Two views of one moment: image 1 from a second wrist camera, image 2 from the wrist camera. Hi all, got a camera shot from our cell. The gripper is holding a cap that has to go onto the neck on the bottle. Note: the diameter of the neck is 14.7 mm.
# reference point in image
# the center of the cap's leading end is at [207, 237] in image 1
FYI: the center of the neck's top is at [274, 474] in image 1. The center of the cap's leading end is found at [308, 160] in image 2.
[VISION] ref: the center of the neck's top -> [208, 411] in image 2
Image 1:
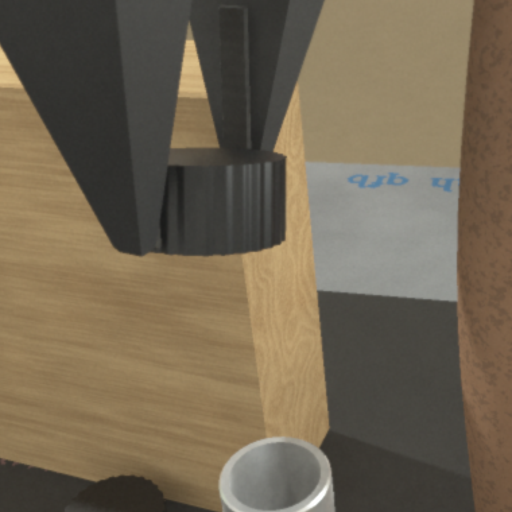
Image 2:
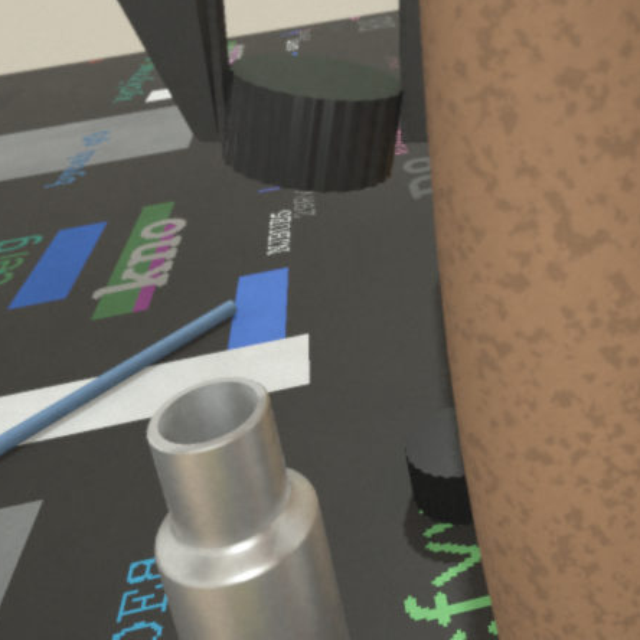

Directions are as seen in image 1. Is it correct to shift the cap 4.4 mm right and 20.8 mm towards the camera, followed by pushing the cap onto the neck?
No. Swing the cap's upper end 8° left and 15° towards the camera, pivoting on its bottom. Then make that move, and guide it straight on.

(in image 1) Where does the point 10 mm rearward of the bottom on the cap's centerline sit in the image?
[206, 166]

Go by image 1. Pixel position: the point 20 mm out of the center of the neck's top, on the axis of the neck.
[258, 349]

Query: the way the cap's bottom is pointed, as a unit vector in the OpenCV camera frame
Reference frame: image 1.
[-0.02, 0.98, 0.17]

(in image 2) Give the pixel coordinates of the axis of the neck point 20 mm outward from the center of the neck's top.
[169, 265]

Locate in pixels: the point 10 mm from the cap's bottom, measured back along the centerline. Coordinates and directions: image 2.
[317, 86]

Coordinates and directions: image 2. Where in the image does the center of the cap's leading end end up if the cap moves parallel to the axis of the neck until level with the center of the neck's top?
[342, 329]

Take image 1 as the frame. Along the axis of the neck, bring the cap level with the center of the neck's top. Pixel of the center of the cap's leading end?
[229, 382]

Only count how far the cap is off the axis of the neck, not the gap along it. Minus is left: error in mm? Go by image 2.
18.6 mm

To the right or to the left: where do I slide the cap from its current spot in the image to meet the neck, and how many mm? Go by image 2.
To the left, 18.6 mm

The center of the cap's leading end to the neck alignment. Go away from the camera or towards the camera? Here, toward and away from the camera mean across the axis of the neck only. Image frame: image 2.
Towards

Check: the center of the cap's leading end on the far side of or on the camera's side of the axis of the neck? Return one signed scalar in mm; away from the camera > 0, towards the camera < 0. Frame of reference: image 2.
10.2

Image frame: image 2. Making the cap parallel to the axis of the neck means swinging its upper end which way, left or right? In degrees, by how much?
17° left
